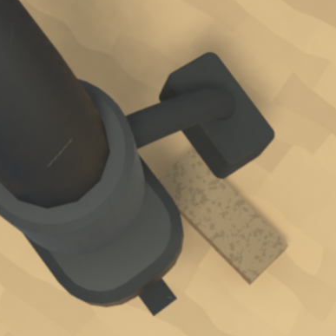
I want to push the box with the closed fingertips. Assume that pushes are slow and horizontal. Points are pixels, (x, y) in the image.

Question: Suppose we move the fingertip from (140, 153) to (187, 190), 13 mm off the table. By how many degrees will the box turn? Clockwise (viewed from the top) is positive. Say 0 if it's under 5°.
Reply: 0
